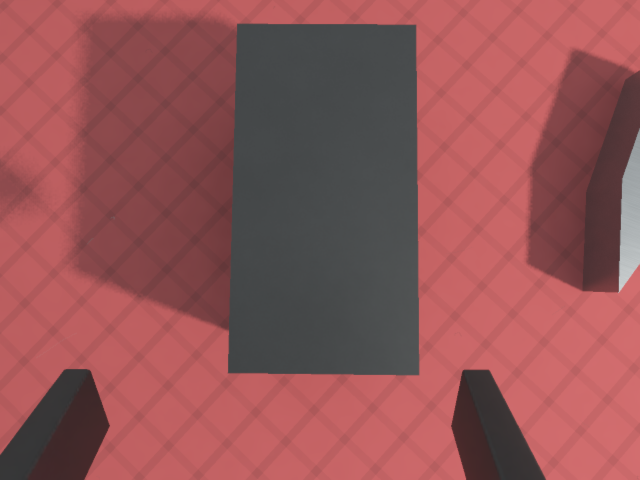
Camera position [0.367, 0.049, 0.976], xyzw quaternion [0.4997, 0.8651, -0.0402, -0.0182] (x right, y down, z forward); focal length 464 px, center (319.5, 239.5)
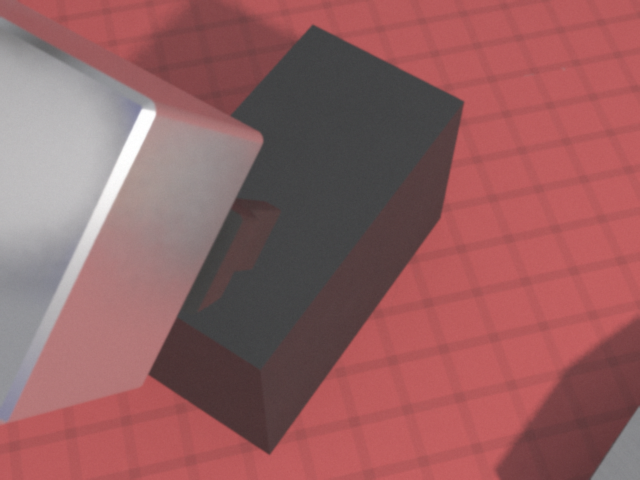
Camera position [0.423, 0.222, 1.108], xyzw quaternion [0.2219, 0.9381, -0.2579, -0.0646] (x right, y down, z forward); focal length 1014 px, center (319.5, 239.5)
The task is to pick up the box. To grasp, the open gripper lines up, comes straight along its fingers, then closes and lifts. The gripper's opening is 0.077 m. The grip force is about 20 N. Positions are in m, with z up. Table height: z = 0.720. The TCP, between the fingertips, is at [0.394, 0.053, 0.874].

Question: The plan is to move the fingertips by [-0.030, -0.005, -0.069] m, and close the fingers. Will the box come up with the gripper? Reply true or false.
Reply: true
